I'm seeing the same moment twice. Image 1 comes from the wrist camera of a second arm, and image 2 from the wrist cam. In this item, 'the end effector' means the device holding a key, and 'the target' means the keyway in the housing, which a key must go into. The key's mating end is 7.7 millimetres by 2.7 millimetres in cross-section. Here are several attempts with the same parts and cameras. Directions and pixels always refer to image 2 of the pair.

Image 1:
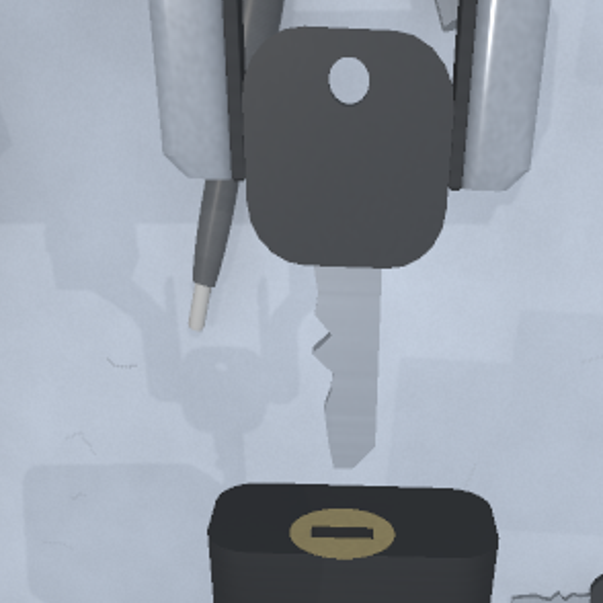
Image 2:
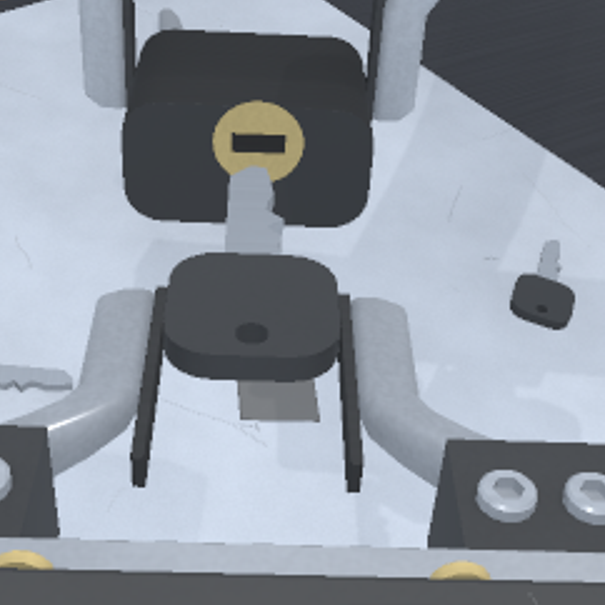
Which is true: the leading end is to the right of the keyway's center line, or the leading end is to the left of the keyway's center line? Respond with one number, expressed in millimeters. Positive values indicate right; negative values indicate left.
0
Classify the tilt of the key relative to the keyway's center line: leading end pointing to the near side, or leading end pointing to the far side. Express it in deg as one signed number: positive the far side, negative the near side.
0
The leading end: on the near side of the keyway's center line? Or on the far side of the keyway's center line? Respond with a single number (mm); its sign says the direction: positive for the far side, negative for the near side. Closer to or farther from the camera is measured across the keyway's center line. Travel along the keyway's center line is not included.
0
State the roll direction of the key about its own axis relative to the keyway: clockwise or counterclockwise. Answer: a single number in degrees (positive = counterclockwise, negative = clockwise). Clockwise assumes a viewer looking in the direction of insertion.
0
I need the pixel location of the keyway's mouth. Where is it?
(258, 143)
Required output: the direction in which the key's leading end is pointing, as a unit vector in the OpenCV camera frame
[-0.02, -0.63, 0.78]

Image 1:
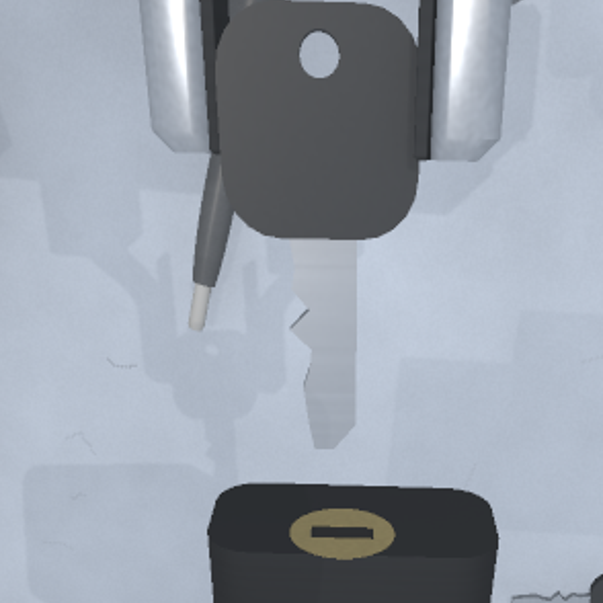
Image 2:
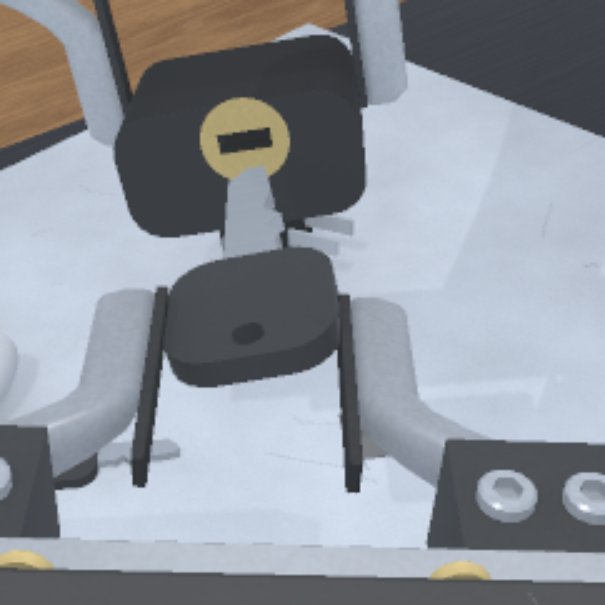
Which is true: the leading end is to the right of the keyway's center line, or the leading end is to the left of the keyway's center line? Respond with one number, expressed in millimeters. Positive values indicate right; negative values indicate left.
3
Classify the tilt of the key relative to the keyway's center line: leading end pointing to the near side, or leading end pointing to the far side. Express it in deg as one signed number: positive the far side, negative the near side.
-5
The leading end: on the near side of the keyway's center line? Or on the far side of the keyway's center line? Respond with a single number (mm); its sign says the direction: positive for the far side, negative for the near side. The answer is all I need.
0
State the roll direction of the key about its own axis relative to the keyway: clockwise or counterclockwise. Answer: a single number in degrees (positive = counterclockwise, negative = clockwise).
2
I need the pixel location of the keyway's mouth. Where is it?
(244, 140)
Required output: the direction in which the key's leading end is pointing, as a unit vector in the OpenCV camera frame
[-0.02, -0.63, 0.78]
